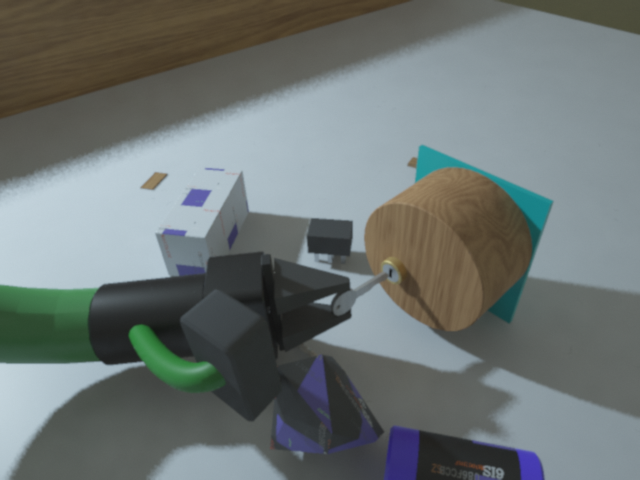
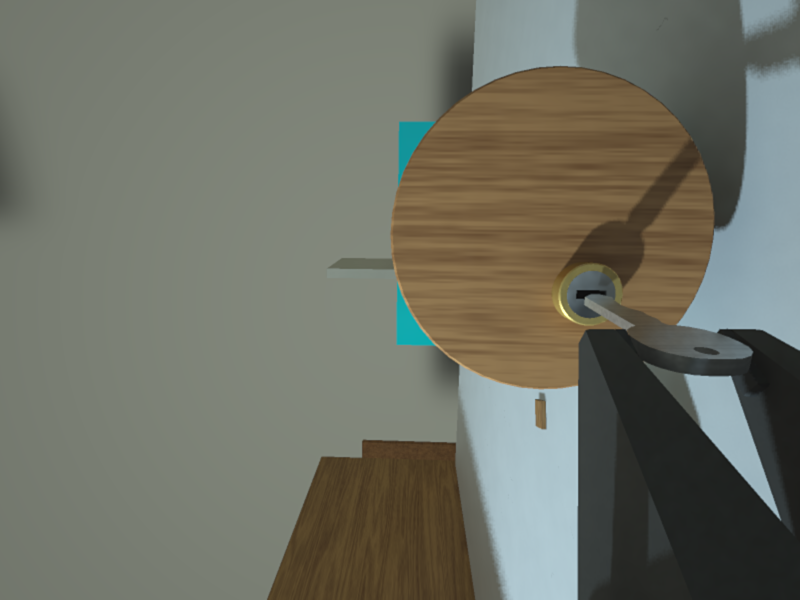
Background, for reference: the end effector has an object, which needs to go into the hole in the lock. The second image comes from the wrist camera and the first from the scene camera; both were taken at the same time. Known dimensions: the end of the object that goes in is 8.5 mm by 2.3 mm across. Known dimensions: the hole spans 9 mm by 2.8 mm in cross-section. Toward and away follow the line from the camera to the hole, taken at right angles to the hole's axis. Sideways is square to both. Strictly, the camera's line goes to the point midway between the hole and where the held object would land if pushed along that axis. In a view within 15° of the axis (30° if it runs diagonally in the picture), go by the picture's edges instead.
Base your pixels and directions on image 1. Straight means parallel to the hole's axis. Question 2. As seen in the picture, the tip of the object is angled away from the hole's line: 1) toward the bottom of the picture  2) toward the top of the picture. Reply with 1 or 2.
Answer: 1
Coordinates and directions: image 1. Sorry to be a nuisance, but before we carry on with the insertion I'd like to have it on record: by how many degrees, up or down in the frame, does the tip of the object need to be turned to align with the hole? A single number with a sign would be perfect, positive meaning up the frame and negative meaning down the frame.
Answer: +5°
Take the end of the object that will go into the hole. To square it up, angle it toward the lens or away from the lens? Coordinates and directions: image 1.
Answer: Away from the lens
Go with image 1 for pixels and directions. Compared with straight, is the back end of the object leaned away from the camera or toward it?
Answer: Away from the camera
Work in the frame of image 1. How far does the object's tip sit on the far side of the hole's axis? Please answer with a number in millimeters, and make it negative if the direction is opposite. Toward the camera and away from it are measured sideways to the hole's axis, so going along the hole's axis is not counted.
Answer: 0
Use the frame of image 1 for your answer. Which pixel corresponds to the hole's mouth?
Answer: [390, 273]
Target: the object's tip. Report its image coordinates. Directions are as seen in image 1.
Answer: [387, 274]
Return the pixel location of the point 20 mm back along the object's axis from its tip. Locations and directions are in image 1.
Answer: [365, 287]
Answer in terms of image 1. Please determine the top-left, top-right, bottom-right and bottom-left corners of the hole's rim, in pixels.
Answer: [389, 267], [392, 269], [391, 278], [388, 276]
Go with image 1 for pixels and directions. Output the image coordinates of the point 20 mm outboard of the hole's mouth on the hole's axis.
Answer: [371, 287]
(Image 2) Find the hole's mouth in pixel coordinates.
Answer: [591, 294]
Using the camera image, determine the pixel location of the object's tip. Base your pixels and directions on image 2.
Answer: [594, 298]
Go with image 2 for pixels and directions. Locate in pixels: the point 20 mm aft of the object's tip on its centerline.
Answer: [631, 318]
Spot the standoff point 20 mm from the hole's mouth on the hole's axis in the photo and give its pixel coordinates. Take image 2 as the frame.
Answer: [624, 304]
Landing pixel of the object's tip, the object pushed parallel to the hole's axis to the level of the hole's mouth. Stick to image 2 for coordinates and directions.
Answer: [591, 297]
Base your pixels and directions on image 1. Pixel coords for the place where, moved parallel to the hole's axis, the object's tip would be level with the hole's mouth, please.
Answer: [389, 272]
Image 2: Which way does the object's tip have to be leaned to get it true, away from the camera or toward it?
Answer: Away
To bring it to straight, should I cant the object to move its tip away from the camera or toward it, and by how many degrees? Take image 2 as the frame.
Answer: Tip away from the camera, 4°
